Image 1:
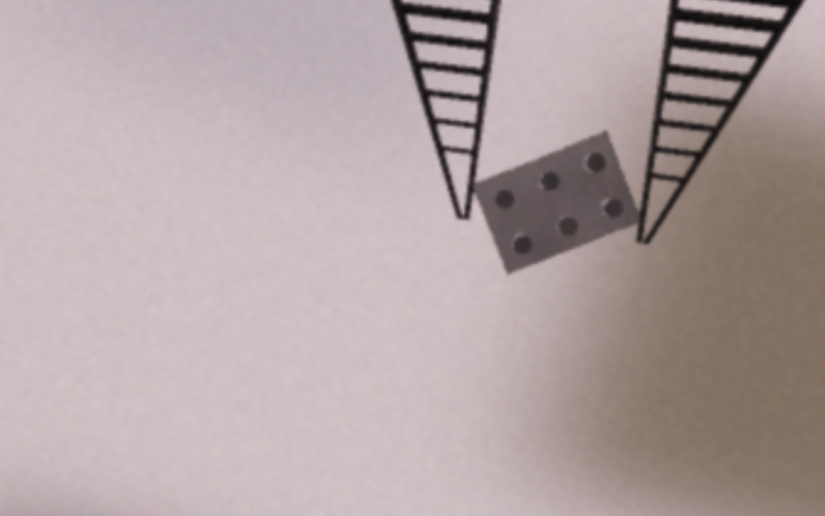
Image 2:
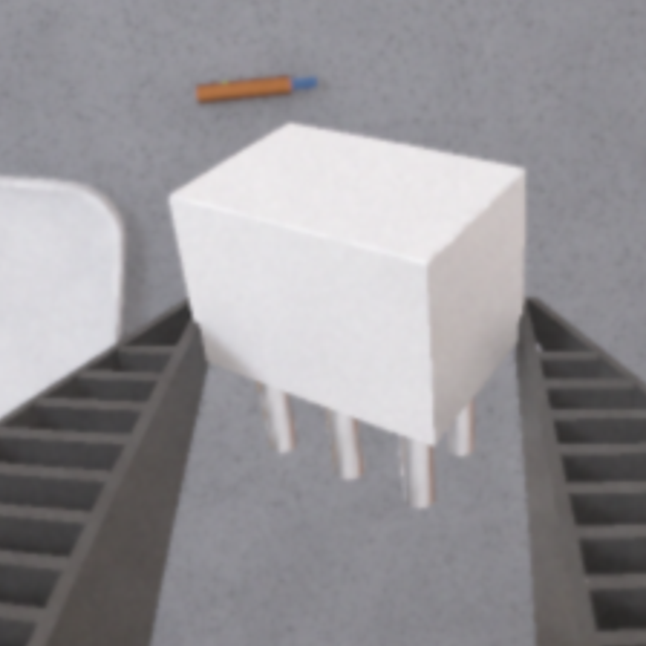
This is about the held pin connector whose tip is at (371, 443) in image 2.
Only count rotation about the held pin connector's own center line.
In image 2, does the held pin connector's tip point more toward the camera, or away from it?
Away
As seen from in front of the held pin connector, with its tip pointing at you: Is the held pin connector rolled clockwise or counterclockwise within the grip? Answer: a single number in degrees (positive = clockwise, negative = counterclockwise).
-29.3
